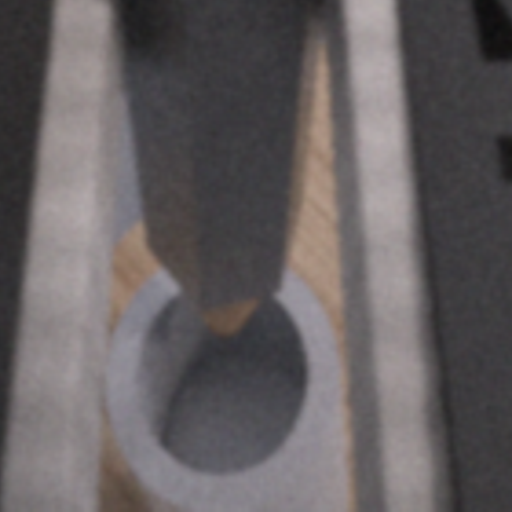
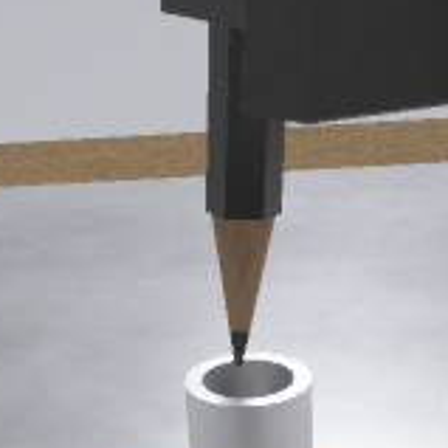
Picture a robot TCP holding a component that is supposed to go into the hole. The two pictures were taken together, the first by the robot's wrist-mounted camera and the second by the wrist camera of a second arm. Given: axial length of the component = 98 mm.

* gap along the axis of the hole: 1.5 mm
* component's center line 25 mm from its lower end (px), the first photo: (224, 219)

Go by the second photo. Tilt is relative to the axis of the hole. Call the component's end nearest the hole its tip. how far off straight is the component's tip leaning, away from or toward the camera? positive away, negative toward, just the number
-3°

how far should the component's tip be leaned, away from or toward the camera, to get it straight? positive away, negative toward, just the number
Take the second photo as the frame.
+3°
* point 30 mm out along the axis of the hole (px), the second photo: (239, 182)
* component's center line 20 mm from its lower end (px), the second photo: (242, 236)
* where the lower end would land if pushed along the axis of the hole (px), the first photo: (226, 340)
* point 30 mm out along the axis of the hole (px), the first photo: (179, 228)
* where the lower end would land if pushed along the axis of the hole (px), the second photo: (239, 373)

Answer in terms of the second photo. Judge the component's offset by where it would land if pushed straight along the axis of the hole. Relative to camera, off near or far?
Far
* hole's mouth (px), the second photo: (248, 378)
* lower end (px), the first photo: (225, 334)
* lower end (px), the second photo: (238, 364)

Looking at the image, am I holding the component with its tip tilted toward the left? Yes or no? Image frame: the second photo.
Yes

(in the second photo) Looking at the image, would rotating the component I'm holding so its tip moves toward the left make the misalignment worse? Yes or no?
Yes
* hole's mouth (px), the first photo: (222, 370)

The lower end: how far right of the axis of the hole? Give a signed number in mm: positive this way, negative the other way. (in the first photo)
1.0

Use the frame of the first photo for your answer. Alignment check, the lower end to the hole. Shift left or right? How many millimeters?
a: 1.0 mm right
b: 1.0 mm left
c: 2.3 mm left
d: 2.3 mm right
b

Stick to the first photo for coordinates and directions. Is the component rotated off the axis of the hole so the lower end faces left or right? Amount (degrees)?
5 degrees left

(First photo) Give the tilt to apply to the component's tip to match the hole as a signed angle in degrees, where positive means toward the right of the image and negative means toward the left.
+5°
